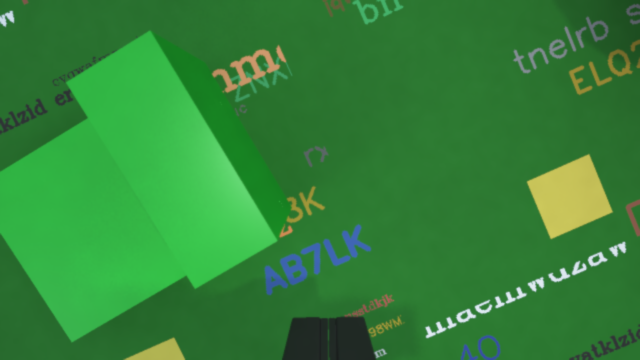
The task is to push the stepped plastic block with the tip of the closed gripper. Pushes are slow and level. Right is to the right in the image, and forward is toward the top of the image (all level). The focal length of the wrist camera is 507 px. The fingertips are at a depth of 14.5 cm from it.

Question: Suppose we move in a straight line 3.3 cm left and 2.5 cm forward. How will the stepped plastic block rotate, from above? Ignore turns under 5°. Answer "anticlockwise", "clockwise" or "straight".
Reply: straight

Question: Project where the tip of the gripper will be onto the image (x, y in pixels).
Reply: [213, 243]

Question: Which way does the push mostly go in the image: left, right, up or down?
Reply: left

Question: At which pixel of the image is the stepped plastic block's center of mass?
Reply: [157, 185]
